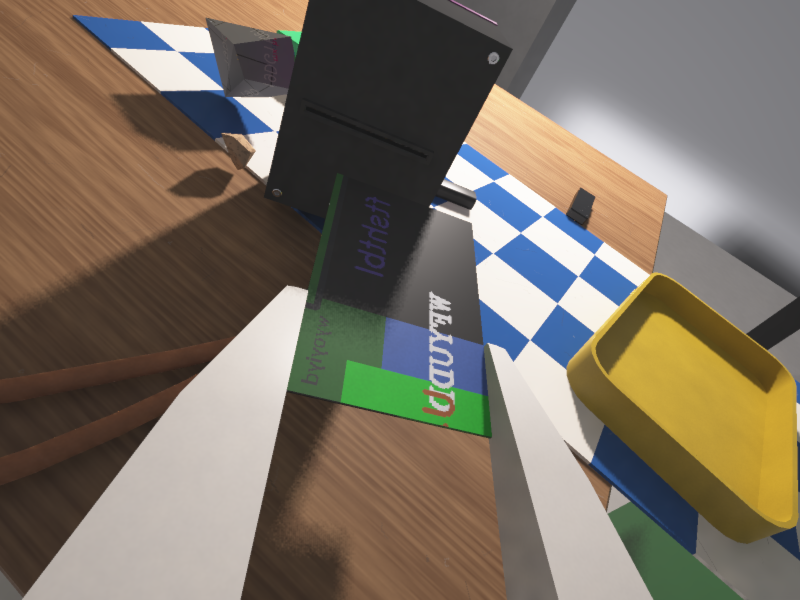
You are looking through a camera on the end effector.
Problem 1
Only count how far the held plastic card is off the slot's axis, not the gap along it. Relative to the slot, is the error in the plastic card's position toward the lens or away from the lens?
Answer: Away from the lens

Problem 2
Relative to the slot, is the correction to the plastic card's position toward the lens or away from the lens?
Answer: Toward the lens

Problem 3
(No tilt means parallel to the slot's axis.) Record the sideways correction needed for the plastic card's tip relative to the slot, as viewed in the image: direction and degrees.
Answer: Left, 2°

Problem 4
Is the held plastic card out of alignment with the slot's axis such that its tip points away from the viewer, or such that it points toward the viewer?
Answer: Toward

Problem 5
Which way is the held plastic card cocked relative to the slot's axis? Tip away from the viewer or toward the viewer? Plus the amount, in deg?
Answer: 6° toward

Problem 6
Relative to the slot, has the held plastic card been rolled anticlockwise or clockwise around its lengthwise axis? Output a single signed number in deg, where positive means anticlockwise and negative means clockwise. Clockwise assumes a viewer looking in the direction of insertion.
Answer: 0
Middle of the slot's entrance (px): (368, 134)
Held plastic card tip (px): (407, 199)
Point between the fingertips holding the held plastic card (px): (399, 322)
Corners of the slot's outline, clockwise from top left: (308, 107), (425, 155), (424, 158), (307, 111)
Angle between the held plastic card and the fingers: 7°
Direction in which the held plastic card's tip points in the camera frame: [0.05, -0.76, 0.65]
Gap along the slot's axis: 41.0 mm
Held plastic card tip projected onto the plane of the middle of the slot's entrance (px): (406, 151)
